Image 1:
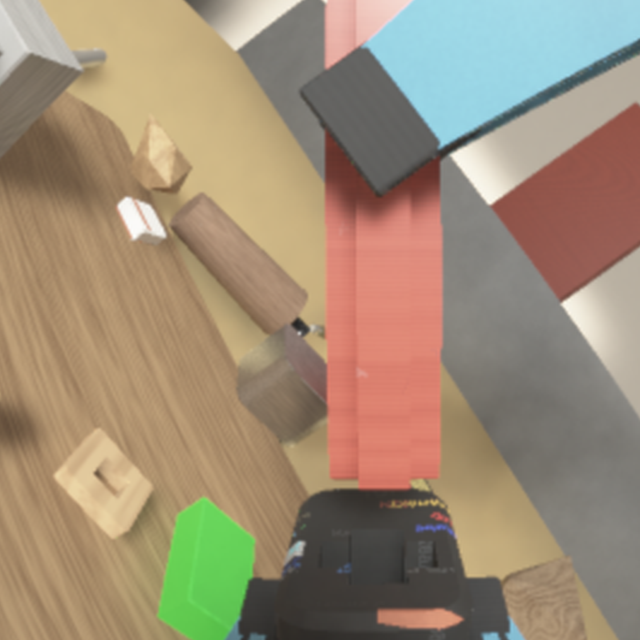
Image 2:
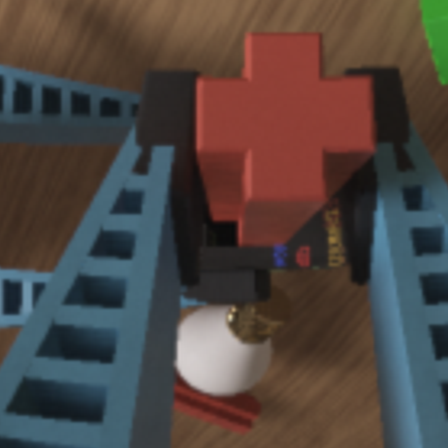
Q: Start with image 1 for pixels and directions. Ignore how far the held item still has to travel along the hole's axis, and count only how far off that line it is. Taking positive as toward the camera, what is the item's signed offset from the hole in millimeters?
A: -6 mm

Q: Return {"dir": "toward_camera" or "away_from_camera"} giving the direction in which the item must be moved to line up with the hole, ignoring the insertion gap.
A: {"dir": "toward_camera"}

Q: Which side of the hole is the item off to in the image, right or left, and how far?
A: Right, 1 mm

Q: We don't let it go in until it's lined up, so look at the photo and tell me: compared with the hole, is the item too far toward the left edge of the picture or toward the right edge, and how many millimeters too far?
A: Toward the right edge, 1 mm

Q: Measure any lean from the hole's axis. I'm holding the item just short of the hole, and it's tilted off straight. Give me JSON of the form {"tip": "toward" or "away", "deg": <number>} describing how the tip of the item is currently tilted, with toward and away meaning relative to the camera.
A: {"tip": "toward", "deg": 2}

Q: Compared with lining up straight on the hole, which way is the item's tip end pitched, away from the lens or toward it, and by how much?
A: Toward the lens, 2°
